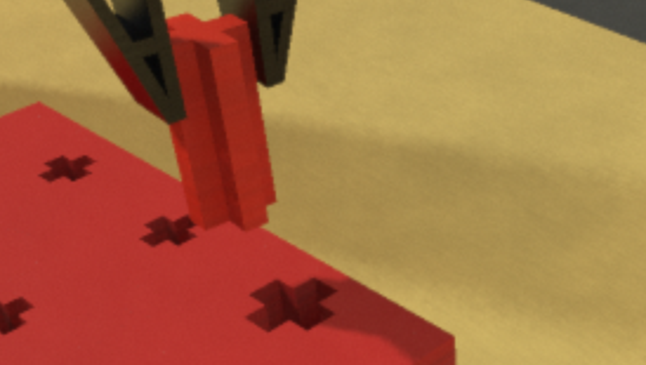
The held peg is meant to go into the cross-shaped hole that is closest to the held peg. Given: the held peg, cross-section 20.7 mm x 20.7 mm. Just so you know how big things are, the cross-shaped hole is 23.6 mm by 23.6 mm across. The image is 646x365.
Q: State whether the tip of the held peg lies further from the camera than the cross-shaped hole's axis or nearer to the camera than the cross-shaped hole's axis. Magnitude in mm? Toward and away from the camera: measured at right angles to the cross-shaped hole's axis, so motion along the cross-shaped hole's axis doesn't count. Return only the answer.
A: Further, 12.1 mm
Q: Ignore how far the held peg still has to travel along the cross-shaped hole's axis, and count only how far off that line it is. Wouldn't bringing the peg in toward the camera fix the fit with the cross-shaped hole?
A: Yes
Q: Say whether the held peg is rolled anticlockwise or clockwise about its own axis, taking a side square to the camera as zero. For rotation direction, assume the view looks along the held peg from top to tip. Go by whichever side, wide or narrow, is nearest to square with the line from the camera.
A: Anticlockwise
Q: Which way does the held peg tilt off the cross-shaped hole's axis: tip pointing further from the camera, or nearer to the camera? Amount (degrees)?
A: 0 degrees
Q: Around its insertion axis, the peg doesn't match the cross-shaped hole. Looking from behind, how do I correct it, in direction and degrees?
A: Counter-clockwise by 6°
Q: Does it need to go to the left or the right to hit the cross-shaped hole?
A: right
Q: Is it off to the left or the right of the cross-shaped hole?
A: left
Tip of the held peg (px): (234, 210)
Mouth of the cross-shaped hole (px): (291, 304)
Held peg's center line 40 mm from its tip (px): (202, 50)
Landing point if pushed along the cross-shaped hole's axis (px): (251, 283)
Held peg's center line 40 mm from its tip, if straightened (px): (197, 51)
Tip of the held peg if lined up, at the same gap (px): (277, 230)
